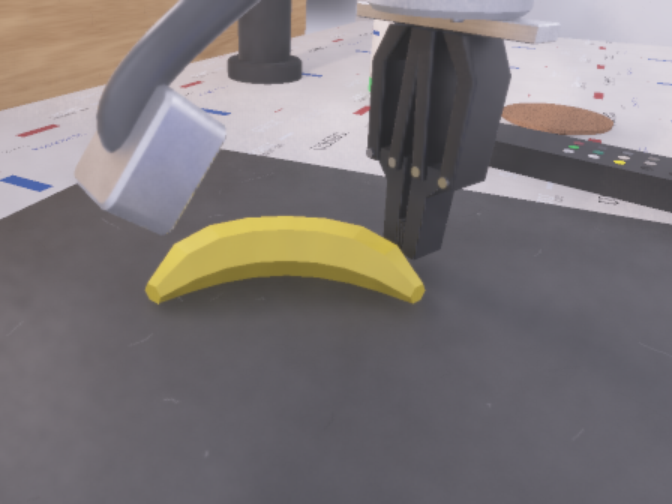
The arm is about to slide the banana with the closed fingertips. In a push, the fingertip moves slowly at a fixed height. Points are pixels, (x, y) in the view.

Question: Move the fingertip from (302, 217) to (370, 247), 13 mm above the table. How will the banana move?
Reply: It slides, and turns clockwise by about 15° (seen from above).

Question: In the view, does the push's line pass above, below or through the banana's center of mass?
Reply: Above it

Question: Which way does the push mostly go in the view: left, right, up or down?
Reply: right
